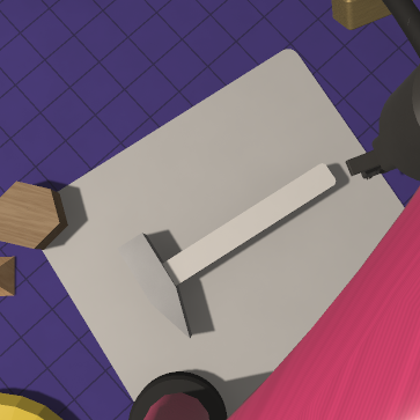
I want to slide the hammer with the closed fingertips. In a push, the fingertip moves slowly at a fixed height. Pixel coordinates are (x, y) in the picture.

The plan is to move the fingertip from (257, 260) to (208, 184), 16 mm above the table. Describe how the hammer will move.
It slides, and turns counterclockwise by about 40° (seen from above).

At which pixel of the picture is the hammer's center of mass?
(165, 273)

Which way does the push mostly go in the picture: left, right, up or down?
up
